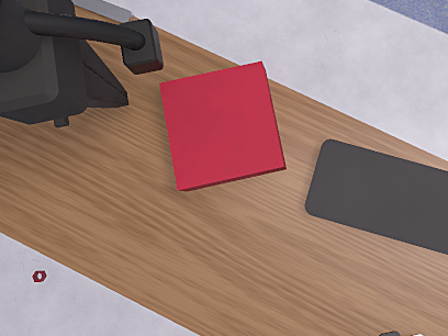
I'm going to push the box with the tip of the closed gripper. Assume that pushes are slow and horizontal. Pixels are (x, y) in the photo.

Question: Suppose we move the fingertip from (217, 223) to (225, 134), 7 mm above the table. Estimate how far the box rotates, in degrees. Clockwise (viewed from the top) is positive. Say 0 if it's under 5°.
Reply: 0
